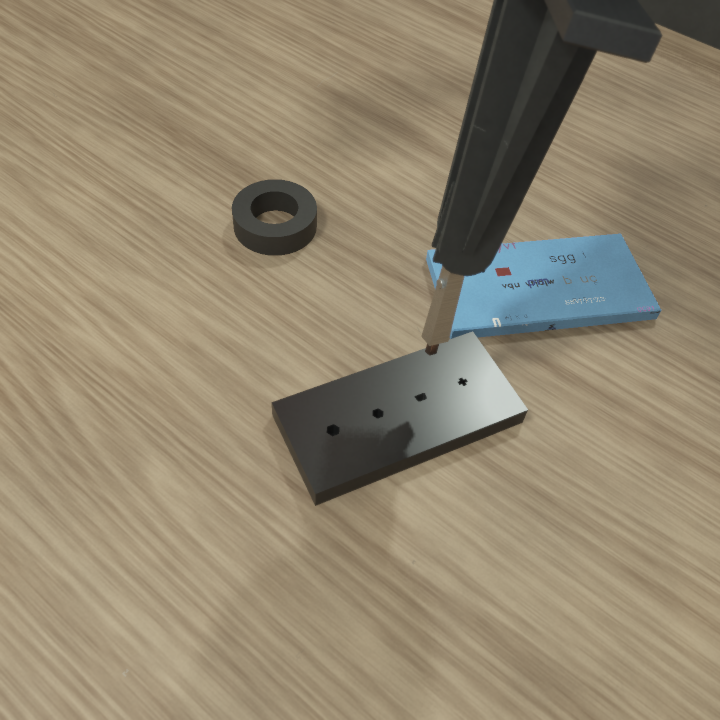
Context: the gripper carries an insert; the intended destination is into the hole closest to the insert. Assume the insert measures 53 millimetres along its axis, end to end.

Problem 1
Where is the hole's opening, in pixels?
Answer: [421, 397]

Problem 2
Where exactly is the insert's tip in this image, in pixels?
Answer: [431, 352]

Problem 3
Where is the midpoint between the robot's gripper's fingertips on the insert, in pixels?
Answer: [457, 258]

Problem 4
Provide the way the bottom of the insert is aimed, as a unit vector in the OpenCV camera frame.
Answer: [-0.15, 0.76, 0.63]

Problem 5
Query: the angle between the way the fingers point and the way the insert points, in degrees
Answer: 5

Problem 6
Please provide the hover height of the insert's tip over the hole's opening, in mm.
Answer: 22.1

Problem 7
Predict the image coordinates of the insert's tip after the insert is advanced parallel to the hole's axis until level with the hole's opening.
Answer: [423, 389]

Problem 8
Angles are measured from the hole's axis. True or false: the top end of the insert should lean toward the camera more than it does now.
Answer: True

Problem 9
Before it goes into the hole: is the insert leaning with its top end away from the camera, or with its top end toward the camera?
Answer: away

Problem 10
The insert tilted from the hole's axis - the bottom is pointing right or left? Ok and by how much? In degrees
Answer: 3° left

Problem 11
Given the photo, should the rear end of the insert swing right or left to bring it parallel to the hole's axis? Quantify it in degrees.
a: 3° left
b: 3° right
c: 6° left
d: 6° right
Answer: a

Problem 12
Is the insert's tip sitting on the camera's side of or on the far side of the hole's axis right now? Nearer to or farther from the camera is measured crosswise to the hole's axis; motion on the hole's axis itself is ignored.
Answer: far side

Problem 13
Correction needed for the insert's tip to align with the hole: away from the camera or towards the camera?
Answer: towards

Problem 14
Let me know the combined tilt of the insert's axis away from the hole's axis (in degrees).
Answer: 14

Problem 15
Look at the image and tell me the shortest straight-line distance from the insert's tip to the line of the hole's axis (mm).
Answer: 3.5
